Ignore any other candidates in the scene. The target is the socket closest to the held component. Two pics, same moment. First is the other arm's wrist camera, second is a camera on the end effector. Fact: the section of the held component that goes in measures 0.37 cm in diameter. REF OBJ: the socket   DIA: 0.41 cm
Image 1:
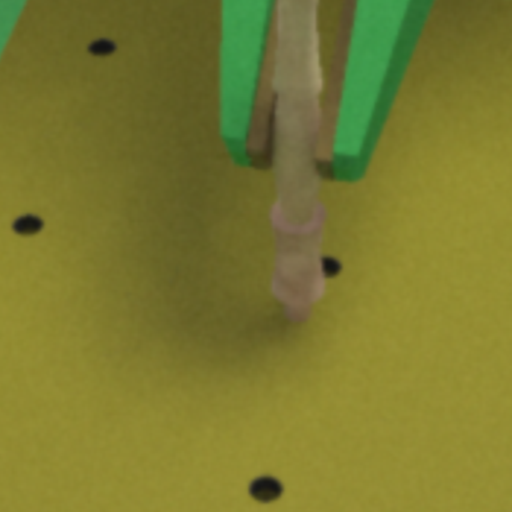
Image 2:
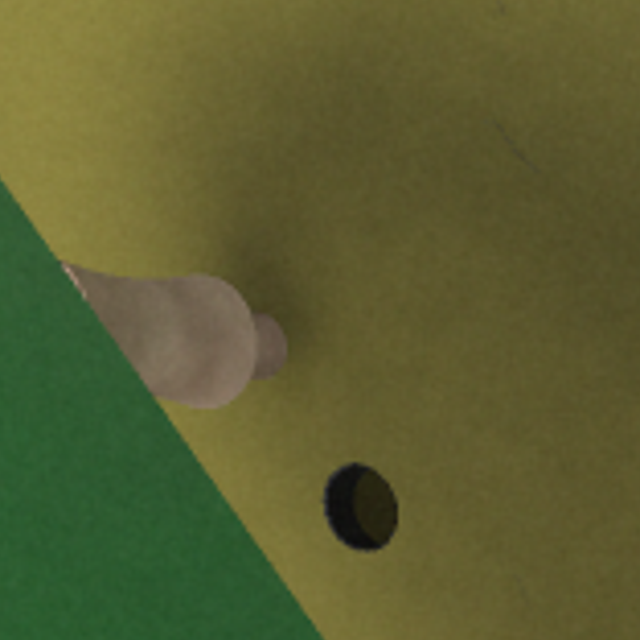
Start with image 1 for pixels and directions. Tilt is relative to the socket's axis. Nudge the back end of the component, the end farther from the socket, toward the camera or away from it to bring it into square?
Away from it
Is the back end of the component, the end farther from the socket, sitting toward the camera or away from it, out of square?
Toward the camera
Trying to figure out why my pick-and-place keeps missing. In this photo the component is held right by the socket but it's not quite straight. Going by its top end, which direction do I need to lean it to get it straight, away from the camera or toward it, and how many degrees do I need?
Away from the camera, 2°
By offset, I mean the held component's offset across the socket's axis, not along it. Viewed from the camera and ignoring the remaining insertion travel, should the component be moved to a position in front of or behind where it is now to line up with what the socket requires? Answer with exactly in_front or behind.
behind
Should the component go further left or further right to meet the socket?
right
